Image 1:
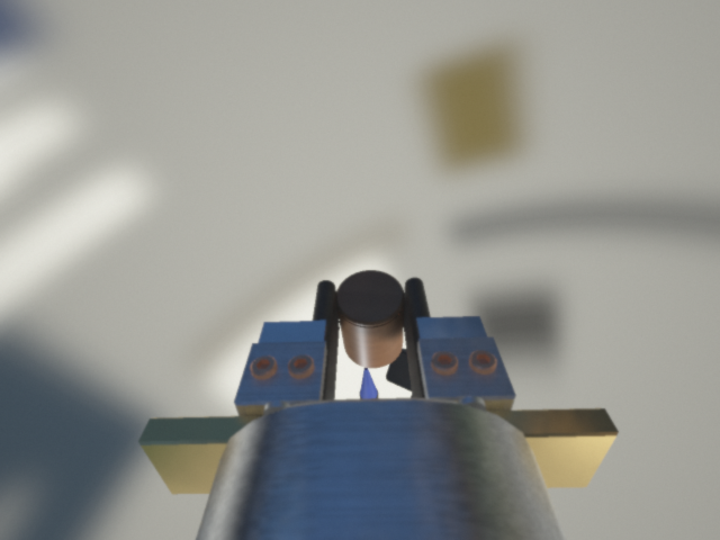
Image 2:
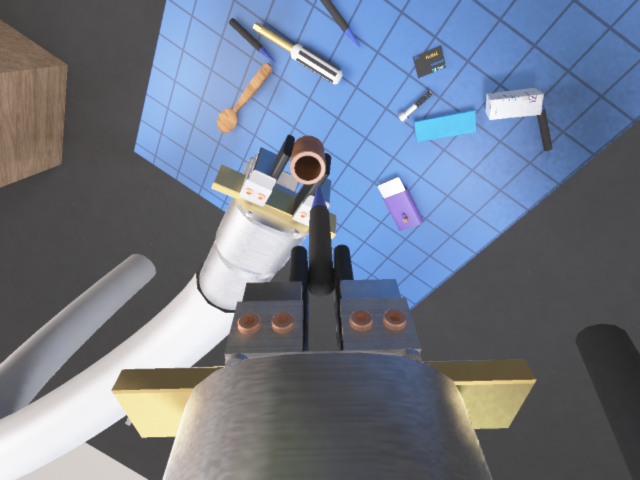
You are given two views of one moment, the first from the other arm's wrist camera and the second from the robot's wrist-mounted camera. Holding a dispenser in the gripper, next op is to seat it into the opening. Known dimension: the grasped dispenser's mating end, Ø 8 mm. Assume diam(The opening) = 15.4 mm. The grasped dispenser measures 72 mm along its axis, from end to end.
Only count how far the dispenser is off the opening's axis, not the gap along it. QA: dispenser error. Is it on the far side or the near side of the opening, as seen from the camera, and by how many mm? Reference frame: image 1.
Far side, 5.1 mm
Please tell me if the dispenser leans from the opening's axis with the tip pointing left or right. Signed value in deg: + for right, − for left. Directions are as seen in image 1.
0.0
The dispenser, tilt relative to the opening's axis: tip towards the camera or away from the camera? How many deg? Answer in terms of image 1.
0.0°
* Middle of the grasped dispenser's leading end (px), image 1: (365, 368)
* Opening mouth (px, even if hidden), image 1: (373, 341)
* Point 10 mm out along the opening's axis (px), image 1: (374, 356)
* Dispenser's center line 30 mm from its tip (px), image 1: (369, 398)
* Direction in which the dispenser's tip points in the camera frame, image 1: [-0.07, -0.66, -0.75]
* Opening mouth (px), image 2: (307, 168)
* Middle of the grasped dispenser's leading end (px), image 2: (318, 187)
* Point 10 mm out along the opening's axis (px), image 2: (307, 176)
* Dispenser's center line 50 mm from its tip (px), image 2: (320, 248)
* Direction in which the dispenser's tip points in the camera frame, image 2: [-0.01, -0.58, 0.82]
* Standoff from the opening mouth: 29.0 mm
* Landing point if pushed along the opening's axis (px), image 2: (318, 164)
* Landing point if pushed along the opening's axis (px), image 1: (361, 330)
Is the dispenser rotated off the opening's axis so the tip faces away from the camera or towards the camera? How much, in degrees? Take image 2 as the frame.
0.0°
